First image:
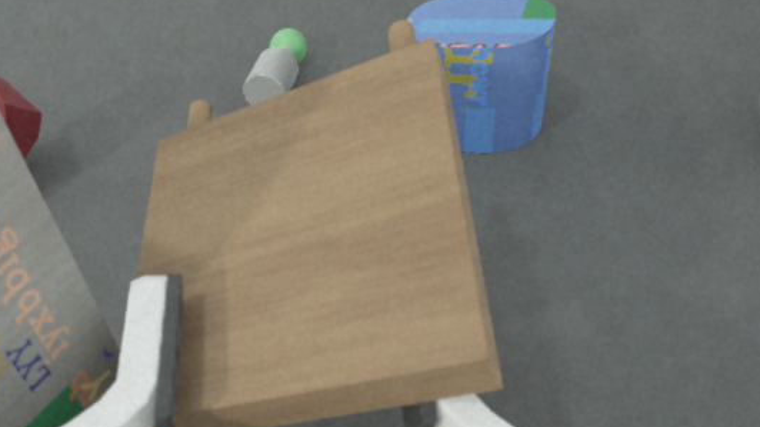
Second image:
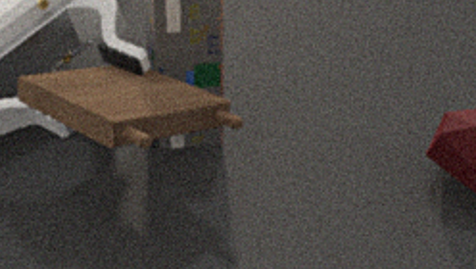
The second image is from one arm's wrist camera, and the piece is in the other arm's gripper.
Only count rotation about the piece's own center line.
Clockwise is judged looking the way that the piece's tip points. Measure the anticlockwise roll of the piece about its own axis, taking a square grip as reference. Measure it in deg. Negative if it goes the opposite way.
30

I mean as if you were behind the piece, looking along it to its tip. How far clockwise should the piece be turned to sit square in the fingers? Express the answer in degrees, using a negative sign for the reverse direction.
30

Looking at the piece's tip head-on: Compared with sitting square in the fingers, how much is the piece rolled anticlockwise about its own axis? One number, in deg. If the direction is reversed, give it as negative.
-30

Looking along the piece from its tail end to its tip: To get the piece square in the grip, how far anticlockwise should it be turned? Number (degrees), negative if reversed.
-30

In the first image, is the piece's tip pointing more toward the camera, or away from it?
away
